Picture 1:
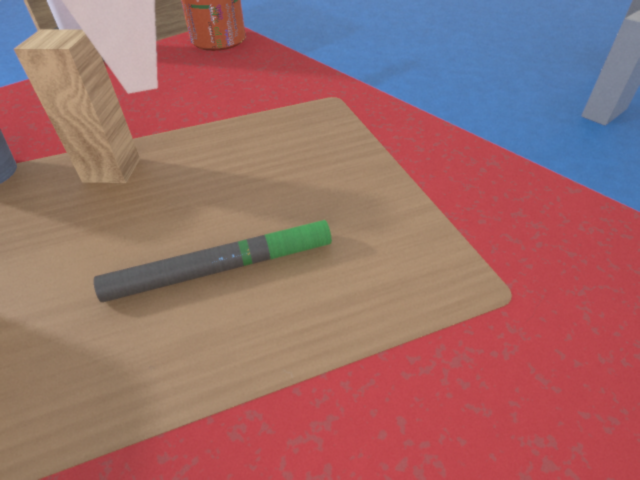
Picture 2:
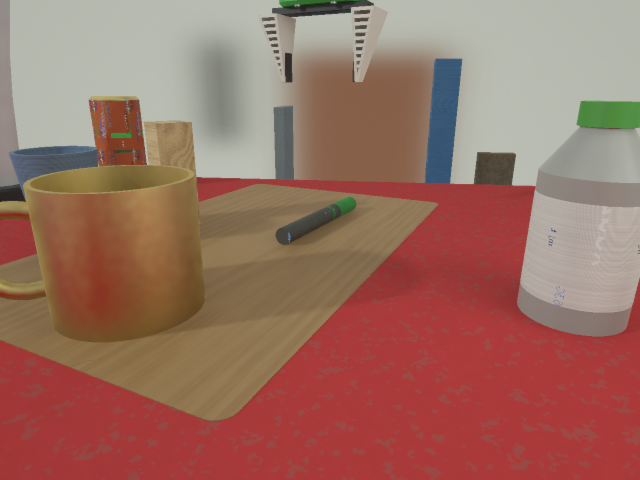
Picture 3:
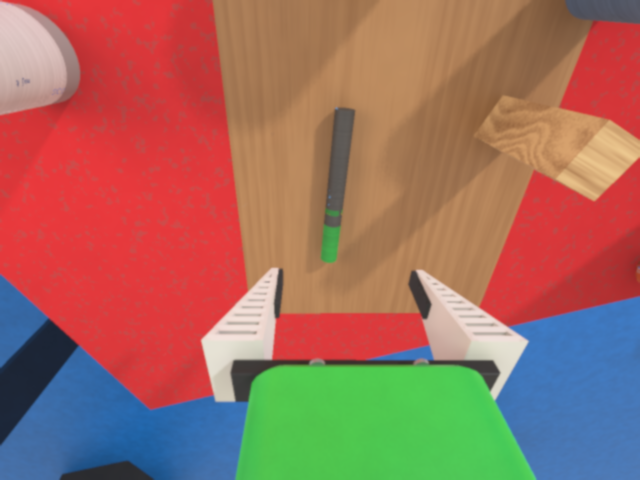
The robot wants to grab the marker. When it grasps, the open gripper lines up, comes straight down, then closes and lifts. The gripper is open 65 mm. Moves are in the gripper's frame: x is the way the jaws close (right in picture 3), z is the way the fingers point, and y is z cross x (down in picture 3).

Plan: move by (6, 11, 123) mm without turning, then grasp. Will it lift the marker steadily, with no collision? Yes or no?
No

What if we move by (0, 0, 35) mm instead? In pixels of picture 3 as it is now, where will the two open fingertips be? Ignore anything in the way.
(287, 240) and (393, 241)

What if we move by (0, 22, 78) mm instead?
(291, 234) and (376, 236)

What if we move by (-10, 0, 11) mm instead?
(266, 262) and (385, 263)

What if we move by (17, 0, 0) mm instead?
(316, 275) and (441, 277)

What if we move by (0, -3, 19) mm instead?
(285, 249) and (401, 251)

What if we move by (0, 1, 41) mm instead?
(288, 236) and (391, 238)

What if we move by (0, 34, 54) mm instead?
(289, 266) and (380, 267)

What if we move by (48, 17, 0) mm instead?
(372, 301) and (488, 303)
